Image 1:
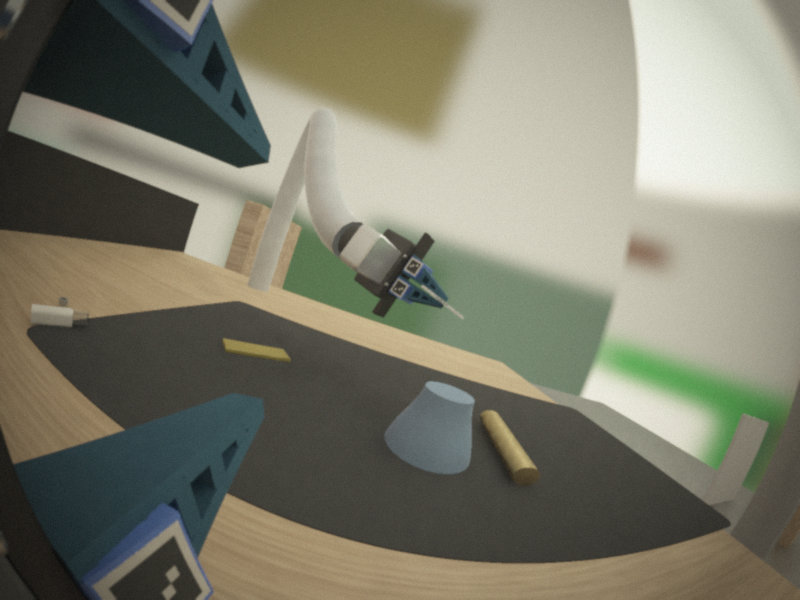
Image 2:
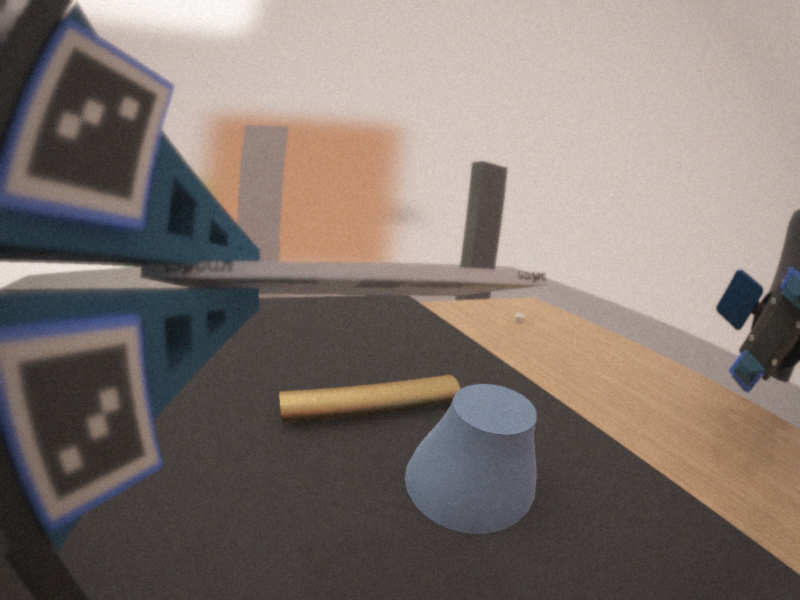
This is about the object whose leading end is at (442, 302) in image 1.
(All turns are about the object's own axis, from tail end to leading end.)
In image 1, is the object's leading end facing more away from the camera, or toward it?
Toward

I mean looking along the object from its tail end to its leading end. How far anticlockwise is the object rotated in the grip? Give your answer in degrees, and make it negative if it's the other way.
4

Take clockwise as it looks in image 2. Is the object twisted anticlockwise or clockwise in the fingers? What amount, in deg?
Anticlockwise, 4°

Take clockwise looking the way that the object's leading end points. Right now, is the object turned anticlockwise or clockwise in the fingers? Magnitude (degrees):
Anticlockwise, 4°
